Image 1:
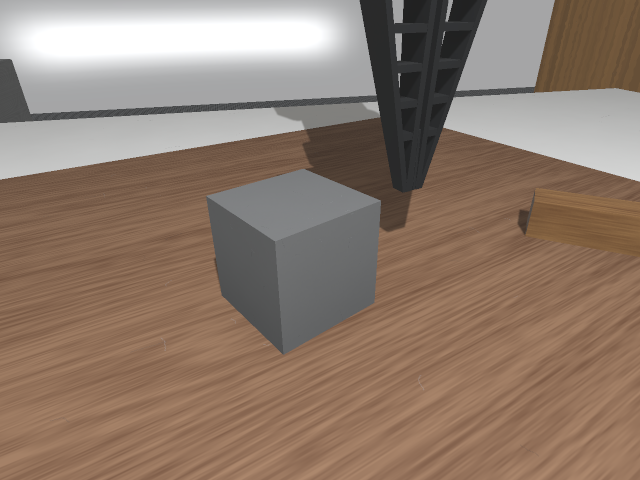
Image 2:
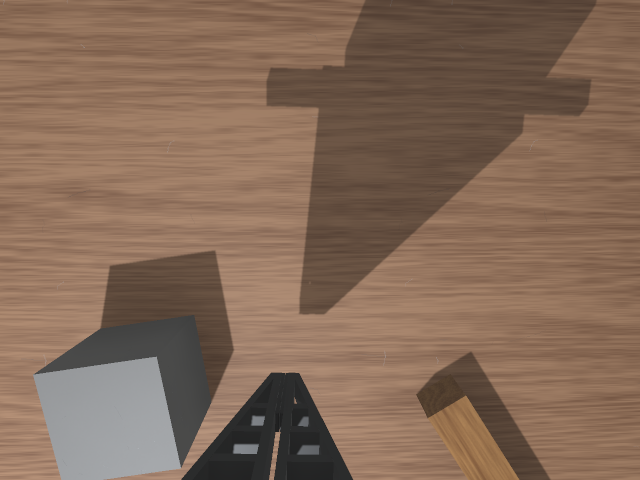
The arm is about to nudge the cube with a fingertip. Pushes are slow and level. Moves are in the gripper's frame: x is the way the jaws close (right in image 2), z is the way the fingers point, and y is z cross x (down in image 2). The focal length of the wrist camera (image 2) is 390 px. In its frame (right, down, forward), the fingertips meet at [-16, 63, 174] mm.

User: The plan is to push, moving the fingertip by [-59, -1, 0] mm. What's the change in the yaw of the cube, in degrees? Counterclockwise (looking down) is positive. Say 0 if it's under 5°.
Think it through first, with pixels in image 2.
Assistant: The push goes from [285, 380] to [150, 376].
In image 2, it goes mostly left.
The center of mass is at [136, 390]. Projected to the push's height, it's at [125, 403].
The push's line passes above the center of mass.
Pushing left, above the center of mass, turns it counterclockwise.
Answer: 17

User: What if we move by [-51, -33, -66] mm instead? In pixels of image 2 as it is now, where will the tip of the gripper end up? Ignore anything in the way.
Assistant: [76, 384]

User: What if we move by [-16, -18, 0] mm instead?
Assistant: [249, 341]

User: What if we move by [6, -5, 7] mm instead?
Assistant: [298, 363]

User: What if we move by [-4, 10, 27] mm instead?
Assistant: [280, 372]
